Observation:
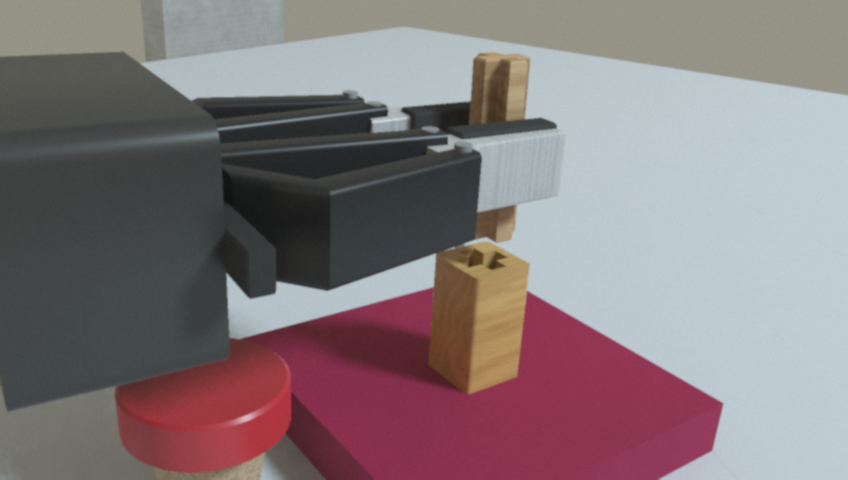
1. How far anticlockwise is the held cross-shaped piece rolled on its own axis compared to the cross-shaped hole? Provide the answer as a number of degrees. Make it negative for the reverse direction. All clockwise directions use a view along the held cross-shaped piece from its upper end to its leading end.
-4
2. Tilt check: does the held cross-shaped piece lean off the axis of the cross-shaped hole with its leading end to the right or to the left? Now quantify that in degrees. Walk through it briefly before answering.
Leading end at (488, 233)
50 mm back along its center line: (501, 71)
If it were straight, that would be at (503, 72)
The difference has a component of 2.3 px to the left
At about 3.5 px/mm, that's 2.3 / 3.5 = 0.7 mm
Its upper end leans asin(0.7 / 50) = 1° that way, so its leading end points to the right
Final answer: right, 1°
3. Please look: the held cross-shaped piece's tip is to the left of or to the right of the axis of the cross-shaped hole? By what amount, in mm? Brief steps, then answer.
Leading end at (488, 233), cross-shaped hole at (482, 258)
Gap along the axis ≈ 8.7 mm
Pushed straight in, it lands at (486, 259)
Its miss has a component of 3.5 px to the right
Scale that way ≈ 3.18 px/mm
Offset = 3.5 / 3.18 = 1.1 mm
Final answer: right, 1.1 mm
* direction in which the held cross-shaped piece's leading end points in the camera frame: [-0.04, 0.92, 0.39]
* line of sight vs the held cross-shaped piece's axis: 68°
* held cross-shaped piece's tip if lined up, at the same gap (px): (484, 233)
